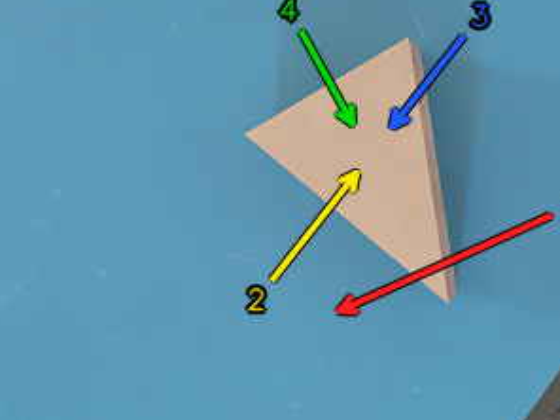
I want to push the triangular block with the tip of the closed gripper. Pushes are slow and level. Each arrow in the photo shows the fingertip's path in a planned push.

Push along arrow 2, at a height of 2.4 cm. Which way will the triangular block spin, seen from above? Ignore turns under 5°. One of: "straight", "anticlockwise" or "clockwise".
straight
